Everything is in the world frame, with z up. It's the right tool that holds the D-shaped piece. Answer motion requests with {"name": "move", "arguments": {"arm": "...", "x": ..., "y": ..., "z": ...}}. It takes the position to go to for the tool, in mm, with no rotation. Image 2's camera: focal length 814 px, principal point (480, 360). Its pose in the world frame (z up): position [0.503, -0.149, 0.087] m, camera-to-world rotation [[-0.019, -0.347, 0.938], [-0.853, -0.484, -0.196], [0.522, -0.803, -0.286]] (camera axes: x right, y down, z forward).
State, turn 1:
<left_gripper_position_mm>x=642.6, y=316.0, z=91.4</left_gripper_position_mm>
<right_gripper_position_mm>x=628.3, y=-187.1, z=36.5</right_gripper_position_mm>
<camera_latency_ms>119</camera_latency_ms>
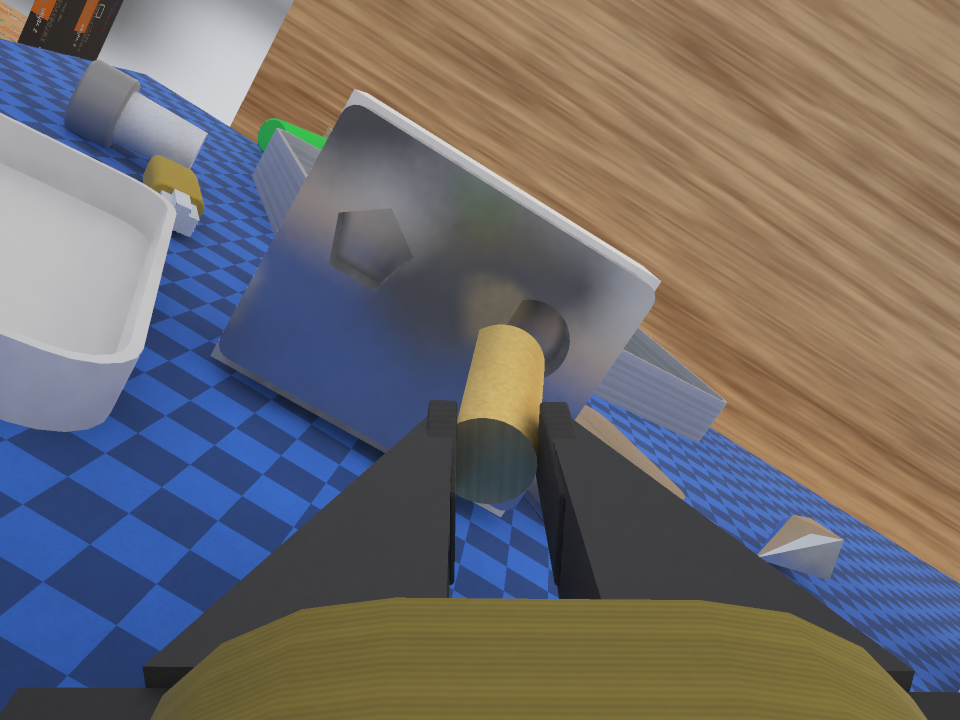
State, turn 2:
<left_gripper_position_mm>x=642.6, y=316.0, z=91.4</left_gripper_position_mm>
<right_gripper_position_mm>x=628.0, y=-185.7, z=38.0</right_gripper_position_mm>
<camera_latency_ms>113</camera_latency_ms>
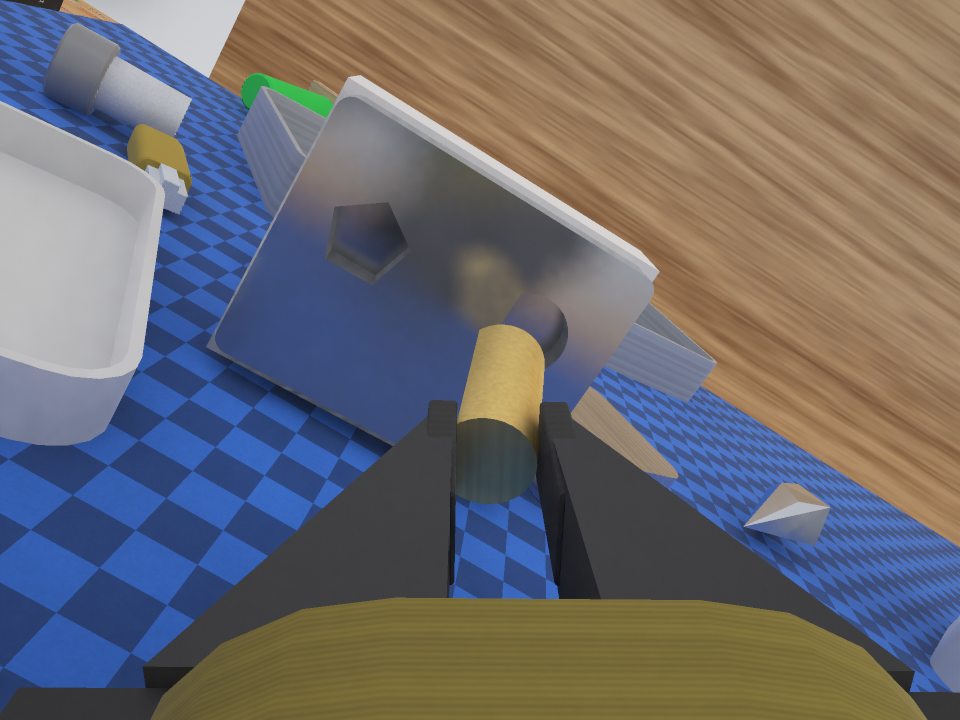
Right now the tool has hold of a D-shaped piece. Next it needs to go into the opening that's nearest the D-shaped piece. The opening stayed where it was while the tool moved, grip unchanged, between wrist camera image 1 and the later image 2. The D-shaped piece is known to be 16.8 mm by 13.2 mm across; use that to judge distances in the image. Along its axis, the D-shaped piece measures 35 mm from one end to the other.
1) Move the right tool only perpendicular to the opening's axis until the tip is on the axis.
{"name": "move", "arguments": {"arm": "right", "x": 628.0, "y": -191.6, "z": 40.2}}
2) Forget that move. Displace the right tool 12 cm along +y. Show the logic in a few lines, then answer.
Now at x=628.0, y=-185.7, z=38.0
Move by x=0.0, y=120.0, z=0.0
x: 628.0 + 0.0 = 628.0
y: -185.7 + 120.0 = -65.7
z: 38.0 + 0.0 = 38.0
Answer: {"name": "move", "arguments": {"arm": "right", "x": 628.0, "y": -65.7, "z": 38.0}}
